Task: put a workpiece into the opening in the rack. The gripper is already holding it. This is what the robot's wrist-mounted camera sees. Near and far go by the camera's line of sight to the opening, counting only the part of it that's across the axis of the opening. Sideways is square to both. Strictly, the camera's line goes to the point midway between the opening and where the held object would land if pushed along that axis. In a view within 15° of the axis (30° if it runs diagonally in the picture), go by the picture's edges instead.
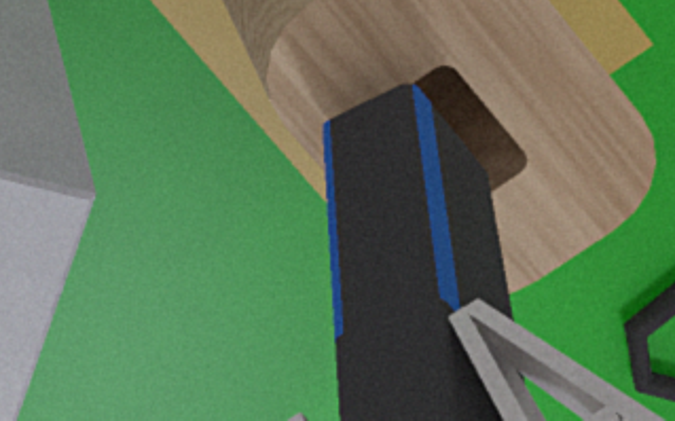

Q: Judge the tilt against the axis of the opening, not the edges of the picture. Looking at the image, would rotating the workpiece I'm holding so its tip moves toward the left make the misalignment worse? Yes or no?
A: No

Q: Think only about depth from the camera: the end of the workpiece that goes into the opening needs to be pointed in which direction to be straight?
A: Away from the camera

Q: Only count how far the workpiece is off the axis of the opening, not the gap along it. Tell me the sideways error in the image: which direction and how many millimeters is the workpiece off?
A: Left, 4 mm

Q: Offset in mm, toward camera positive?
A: 4 mm
